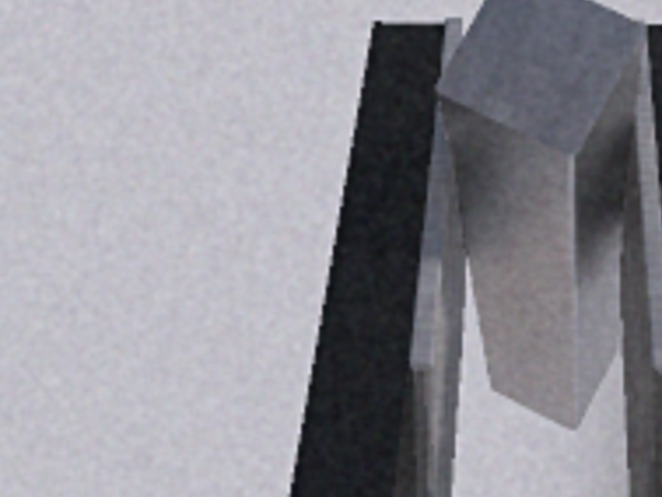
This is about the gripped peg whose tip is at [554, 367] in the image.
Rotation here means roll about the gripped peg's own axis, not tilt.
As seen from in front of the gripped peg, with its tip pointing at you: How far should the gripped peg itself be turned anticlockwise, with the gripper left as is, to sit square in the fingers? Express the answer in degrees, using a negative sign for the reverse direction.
-27
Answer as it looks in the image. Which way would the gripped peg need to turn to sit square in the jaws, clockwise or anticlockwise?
Anticlockwise
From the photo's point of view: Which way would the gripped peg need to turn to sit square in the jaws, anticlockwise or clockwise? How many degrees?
Anticlockwise, 27°
